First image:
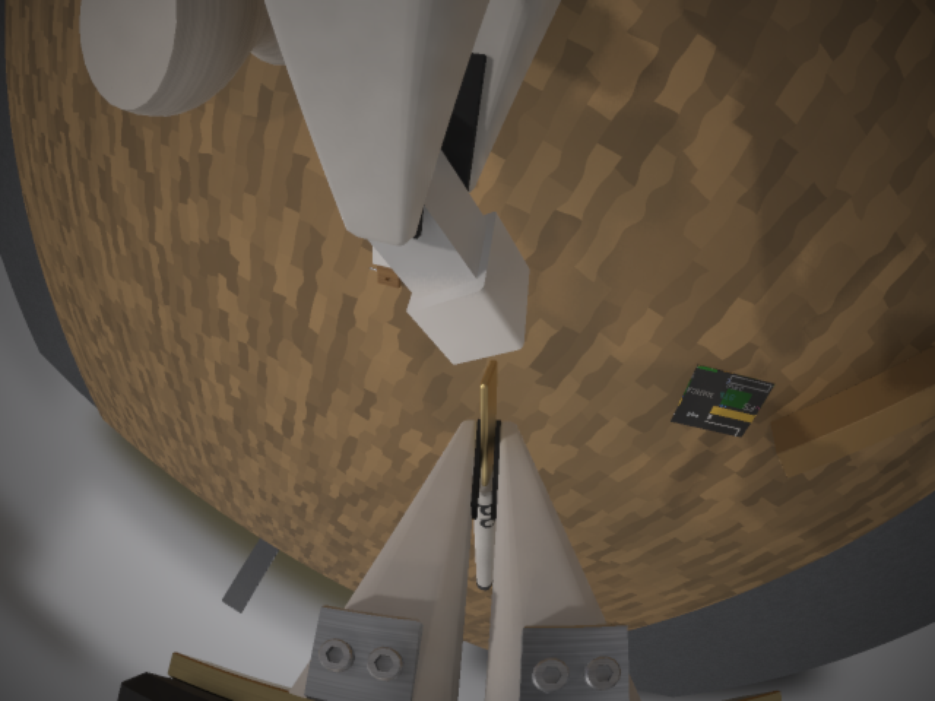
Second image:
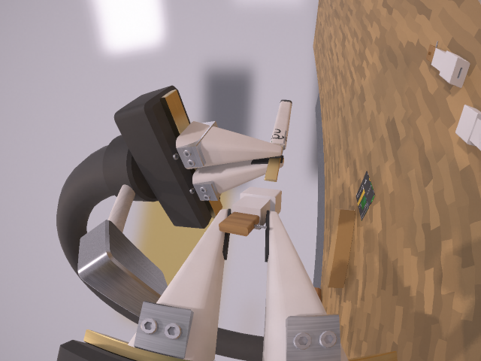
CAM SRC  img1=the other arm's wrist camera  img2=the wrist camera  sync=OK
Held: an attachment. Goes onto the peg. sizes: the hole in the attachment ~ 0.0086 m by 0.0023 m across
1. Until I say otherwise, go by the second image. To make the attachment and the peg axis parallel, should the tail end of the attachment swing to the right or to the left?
right
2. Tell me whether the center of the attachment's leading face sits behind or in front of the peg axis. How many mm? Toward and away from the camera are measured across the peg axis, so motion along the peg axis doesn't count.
behind, 1 mm
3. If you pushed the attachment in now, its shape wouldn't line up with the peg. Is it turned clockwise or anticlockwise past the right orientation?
It's turned anticlockwise past it.
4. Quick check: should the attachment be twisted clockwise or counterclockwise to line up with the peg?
clockwise
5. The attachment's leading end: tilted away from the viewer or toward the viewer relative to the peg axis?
away
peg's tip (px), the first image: (488, 371)
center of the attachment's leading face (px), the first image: (493, 314)
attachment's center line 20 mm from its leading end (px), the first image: (432, 229)
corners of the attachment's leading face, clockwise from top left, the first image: (468, 286), (530, 267), (524, 349), (451, 366)
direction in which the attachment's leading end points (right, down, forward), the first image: [0.49, 0.60, 0.64]
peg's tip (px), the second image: (270, 180)
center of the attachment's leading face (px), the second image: (265, 199)
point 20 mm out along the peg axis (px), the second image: (265, 203)
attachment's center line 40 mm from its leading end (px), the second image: (236, 226)
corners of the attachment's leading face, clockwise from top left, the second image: (249, 186), (281, 189), (280, 212), (249, 207)
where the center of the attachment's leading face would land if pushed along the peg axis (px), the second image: (269, 181)
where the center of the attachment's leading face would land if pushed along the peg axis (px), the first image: (492, 375)
